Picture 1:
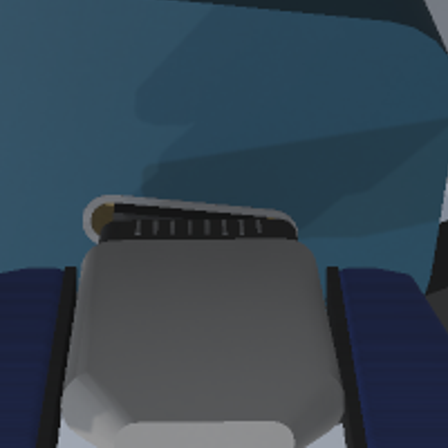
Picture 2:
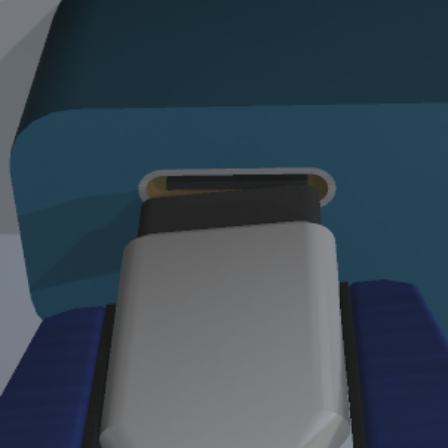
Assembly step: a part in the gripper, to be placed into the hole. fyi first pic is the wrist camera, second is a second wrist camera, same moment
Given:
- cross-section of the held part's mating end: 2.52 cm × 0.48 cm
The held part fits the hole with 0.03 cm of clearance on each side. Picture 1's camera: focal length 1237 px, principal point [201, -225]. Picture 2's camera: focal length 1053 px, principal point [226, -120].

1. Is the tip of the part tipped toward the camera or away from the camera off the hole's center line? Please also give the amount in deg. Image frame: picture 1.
away, 6°

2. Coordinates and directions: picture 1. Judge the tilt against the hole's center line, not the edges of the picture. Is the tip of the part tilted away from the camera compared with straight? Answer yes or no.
yes

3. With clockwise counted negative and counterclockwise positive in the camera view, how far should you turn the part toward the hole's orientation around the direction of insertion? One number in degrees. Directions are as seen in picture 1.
-6°

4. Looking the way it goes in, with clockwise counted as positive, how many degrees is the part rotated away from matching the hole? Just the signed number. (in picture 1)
-6

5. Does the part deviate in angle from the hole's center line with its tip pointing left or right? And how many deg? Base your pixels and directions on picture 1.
left, 1°
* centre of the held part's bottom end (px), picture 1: [198, 236]
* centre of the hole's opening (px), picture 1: [190, 228]
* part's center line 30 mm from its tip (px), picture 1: [202, 380]
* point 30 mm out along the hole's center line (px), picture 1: [189, 394]
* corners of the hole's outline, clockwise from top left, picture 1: [94, 200], [290, 218], [285, 255], [90, 237]
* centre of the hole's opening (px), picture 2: [236, 189]
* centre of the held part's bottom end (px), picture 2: [229, 201]
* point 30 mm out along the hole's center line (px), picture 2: [232, 369]
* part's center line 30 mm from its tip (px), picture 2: [224, 403]
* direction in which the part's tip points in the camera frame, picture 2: [0.02, -0.52, 0.85]
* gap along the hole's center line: 2.1 mm
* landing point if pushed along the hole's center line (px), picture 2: [229, 191]
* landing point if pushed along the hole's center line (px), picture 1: [198, 226]
